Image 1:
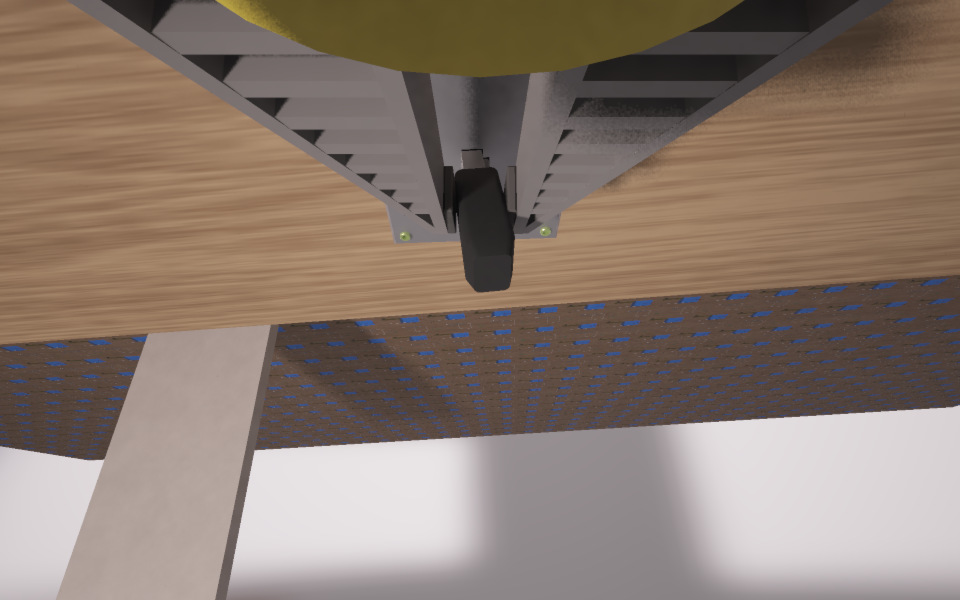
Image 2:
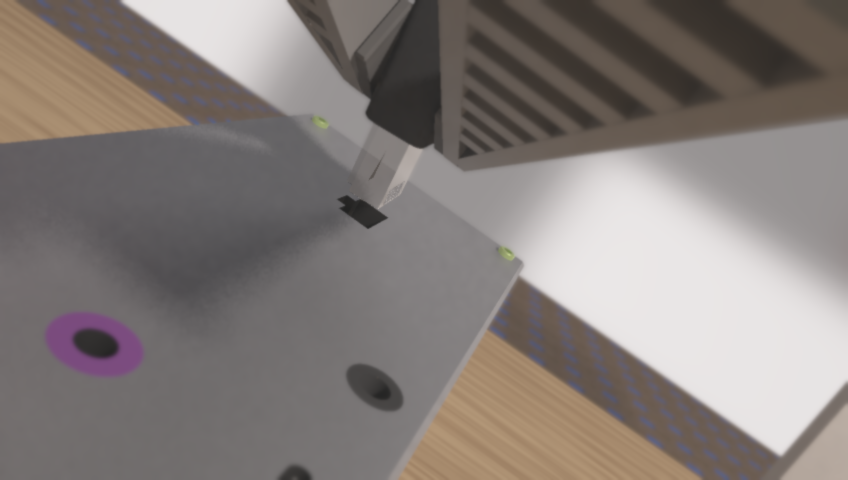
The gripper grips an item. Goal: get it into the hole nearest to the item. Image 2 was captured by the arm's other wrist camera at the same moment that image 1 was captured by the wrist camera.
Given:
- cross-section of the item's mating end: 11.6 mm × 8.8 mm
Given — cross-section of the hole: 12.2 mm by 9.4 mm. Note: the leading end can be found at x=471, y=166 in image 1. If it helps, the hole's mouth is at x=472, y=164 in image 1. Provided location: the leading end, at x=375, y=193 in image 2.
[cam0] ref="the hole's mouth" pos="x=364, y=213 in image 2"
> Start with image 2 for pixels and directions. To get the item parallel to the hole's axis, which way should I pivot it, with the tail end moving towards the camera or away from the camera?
Away
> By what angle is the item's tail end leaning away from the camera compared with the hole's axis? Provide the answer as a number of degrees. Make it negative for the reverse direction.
-4.8
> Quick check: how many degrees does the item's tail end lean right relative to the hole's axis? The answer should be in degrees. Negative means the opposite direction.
-5.1
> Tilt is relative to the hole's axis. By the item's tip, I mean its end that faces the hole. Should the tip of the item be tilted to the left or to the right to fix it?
The tip should be tilted to the left.
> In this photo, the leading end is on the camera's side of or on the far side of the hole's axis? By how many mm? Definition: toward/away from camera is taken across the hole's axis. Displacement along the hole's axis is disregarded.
3.7 mm to the camera's side
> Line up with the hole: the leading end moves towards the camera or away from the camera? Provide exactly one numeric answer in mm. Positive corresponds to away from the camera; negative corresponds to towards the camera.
3.7
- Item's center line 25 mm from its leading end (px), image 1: x=480, y=211
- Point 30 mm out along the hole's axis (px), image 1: x=476, y=225
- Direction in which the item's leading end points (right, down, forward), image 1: [-0.12, -0.74, 0.67]
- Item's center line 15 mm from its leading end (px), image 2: x=407, y=127
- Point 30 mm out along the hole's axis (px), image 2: x=442, y=85
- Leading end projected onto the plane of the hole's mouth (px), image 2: x=360, y=218
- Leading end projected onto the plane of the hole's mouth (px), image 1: x=470, y=155
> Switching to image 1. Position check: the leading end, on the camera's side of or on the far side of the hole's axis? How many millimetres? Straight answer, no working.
3.6 mm to the camera's side
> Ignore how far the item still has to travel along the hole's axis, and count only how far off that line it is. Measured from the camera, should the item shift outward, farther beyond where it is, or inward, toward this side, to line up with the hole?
Outward
